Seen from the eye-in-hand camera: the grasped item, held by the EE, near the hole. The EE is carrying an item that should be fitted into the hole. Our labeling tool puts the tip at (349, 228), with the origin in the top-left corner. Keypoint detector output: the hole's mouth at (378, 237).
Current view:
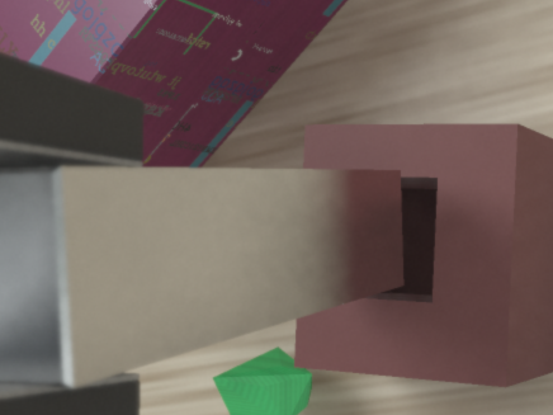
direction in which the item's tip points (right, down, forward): [0.28, -0.08, 0.96]

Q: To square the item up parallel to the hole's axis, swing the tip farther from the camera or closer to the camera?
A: closer

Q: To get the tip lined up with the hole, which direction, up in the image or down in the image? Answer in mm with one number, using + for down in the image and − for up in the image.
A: 1.3

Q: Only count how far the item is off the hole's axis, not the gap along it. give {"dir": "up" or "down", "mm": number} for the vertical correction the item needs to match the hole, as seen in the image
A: {"dir": "down", "mm": 1.3}
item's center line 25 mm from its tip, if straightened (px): (274, 221)
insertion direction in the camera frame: [0.36, 0.02, 0.93]
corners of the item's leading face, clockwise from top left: (299, 175), (398, 173), (401, 282), (302, 281)
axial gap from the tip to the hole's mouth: 11.0 mm
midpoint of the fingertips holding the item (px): (70, 269)

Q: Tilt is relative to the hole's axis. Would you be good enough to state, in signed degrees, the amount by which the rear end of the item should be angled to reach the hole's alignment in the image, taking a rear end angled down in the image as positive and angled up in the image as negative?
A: -5.0°

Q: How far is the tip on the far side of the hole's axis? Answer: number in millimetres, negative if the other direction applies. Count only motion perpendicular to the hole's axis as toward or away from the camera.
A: 0.5

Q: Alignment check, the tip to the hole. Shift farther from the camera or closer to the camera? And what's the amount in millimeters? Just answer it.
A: 0.5 mm closer

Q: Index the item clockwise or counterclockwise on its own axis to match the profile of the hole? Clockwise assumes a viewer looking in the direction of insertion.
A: clockwise
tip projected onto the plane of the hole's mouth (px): (377, 230)
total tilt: 7.4°
